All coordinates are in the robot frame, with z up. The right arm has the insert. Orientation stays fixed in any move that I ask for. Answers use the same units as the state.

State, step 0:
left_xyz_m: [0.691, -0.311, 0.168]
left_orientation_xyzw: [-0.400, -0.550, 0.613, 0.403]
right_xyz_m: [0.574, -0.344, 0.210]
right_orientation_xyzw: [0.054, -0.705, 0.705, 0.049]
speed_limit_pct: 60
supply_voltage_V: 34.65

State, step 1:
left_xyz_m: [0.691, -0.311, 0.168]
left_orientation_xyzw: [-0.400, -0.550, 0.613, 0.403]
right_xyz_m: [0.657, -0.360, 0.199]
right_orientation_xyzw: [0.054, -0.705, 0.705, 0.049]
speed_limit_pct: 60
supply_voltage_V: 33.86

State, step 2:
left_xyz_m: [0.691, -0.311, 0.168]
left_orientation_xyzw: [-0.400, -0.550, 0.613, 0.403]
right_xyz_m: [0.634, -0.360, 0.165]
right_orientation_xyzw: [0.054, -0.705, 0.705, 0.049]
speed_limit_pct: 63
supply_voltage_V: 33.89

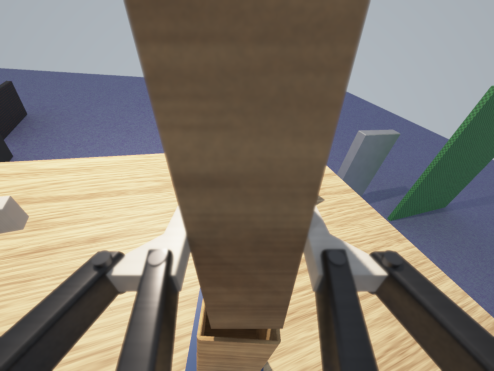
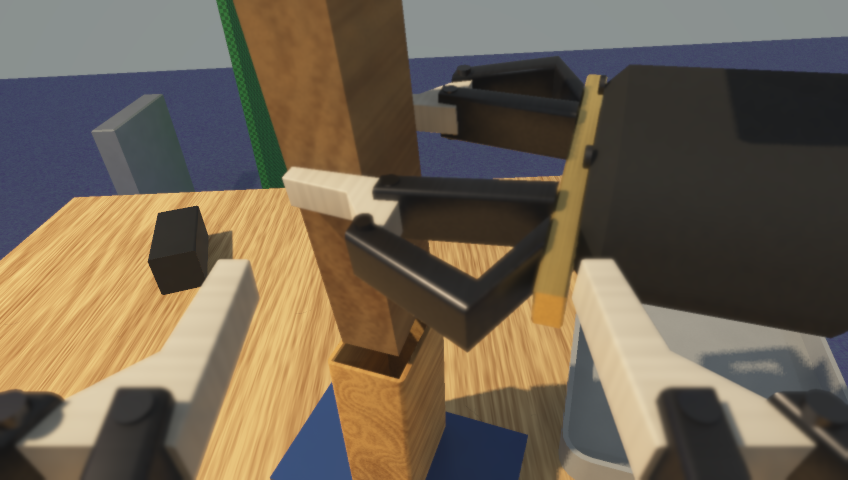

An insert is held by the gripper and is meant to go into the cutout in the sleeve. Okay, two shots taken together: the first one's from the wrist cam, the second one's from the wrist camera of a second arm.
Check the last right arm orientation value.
[0.054, -0.705, 0.705, 0.049]
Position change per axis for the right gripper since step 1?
[-0.023, 0.000, -0.034]
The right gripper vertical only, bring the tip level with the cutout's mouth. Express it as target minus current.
[0.000, 0.000, -0.007]
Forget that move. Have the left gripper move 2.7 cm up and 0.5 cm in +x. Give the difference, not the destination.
[0.005, 0.000, 0.027]
